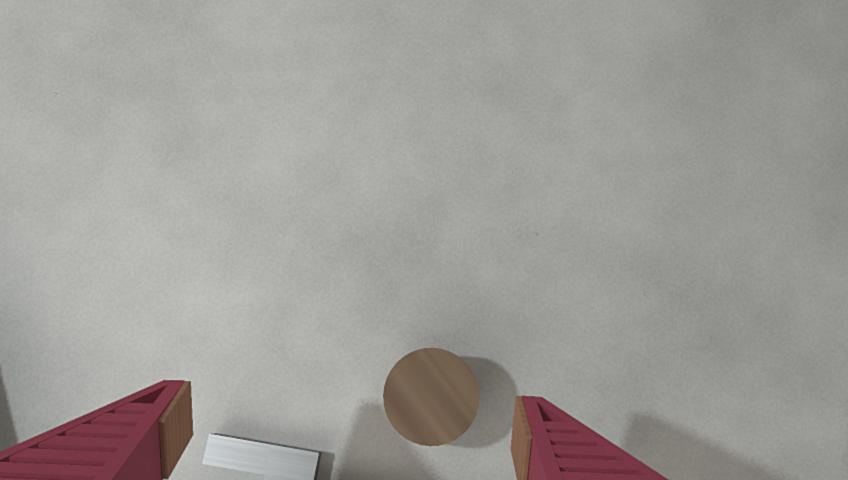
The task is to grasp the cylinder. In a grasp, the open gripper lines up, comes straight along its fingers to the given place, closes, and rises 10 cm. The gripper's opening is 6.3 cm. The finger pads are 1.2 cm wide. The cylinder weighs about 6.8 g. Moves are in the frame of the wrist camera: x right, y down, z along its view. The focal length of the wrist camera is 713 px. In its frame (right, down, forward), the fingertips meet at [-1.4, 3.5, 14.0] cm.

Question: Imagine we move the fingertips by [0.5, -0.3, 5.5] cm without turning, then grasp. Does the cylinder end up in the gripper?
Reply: Yes
